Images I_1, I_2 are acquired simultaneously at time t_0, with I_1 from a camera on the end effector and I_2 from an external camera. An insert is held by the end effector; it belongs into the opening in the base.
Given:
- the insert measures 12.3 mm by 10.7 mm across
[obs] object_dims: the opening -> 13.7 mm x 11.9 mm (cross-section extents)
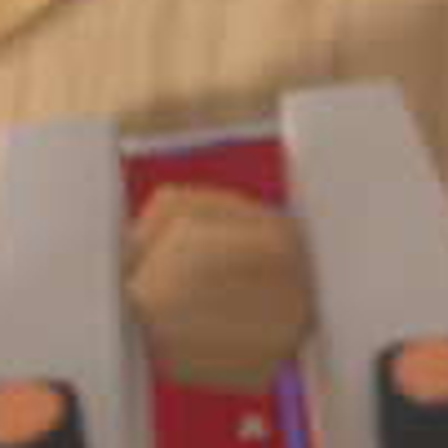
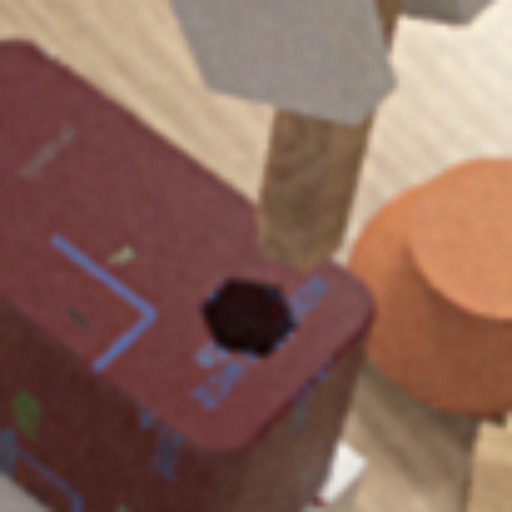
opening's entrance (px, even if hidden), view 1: (196, 265)
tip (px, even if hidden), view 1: (188, 241)
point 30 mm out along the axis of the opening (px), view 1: (208, 287)
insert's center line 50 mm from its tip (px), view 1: (212, 279)
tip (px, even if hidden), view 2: (297, 234)
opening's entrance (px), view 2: (248, 317)
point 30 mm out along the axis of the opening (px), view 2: (273, 193)
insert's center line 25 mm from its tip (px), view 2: (322, 120)
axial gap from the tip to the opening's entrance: 23 mm
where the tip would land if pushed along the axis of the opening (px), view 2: (277, 329)
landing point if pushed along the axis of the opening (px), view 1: (181, 230)
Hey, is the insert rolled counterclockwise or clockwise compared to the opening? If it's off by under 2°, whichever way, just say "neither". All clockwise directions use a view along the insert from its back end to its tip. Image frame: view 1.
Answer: clockwise
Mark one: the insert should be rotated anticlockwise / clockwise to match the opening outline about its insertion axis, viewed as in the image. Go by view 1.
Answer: anticlockwise
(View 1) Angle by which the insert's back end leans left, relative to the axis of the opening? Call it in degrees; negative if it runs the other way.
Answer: 0.0
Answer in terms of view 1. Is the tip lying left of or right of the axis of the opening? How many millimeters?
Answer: left, 2 mm
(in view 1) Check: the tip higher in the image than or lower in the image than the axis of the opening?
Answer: higher
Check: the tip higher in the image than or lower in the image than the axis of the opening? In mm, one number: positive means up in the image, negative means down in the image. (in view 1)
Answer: 4
